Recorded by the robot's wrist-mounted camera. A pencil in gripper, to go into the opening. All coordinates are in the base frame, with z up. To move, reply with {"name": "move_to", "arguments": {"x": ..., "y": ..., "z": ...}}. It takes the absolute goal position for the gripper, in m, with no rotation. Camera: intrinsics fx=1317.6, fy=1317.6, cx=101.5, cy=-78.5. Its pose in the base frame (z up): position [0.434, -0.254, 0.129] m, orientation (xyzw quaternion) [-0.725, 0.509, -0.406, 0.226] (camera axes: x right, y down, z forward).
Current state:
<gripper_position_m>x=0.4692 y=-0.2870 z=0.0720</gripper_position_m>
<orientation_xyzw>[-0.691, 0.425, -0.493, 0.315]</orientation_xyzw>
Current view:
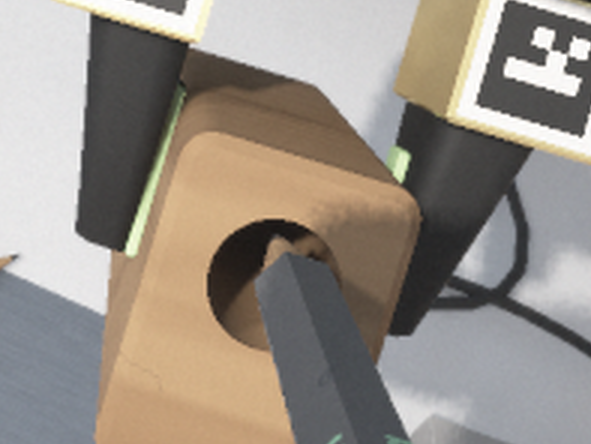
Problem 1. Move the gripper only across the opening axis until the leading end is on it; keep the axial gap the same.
{"name": "move_to", "arguments": {"x": 0.4663, "y": -0.2892, "z": 0.0678}}
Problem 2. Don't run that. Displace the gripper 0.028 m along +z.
{"name": "move_to", "arguments": {"x": 0.4692, "y": -0.2870, "z": 0.1000}}
